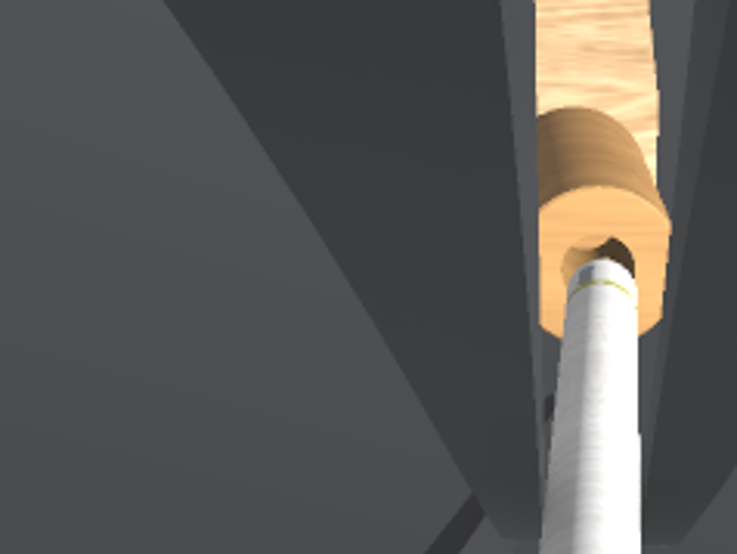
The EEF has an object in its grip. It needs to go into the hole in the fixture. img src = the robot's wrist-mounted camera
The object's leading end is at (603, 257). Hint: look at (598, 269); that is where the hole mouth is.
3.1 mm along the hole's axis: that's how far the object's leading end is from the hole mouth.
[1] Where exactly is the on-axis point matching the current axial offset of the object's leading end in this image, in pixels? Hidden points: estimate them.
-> (600, 278)
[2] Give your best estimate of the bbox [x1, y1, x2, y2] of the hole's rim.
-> [561, 234, 635, 304]
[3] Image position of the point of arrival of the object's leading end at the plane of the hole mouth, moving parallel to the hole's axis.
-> (601, 249)
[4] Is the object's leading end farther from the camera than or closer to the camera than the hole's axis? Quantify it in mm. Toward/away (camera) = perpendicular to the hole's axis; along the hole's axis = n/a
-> 2.7 mm closer
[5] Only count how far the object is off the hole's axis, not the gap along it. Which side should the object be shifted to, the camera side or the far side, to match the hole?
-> The far side, 2.7 mm.
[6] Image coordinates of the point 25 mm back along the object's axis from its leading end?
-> (600, 325)
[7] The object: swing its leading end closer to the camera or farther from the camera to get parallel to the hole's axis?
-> Closer
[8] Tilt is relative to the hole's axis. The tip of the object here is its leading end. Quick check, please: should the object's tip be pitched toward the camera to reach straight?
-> Yes
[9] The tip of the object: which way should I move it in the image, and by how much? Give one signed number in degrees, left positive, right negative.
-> 6°
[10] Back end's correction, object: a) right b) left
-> a
